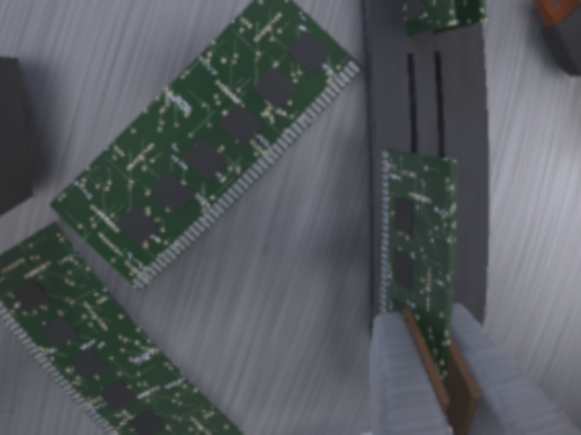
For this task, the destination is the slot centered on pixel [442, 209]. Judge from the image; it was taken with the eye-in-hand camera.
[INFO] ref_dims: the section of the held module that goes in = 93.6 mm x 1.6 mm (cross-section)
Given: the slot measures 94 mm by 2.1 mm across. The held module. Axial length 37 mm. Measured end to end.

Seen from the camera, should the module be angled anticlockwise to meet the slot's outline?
Yes

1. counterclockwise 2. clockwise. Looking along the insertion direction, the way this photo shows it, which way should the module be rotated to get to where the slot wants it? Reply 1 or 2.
1

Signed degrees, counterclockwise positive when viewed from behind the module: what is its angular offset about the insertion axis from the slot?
-2

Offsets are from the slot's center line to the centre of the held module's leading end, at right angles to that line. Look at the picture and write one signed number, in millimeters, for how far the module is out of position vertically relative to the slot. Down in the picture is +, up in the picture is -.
+25.7 mm

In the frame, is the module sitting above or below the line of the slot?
Below

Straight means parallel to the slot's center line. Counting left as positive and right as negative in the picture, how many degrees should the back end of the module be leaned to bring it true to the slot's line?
5°

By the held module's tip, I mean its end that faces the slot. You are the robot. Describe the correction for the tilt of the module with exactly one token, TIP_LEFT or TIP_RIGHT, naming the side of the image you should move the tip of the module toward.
TIP_RIGHT

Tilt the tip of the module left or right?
Right

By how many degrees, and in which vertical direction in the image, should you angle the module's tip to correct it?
2° up

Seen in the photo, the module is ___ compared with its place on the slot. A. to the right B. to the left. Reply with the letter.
B
